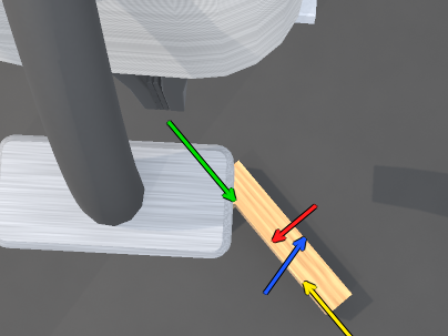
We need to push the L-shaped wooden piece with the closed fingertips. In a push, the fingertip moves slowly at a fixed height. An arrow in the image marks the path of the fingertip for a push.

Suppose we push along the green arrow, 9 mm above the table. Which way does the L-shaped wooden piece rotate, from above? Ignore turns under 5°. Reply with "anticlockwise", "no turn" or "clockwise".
no turn
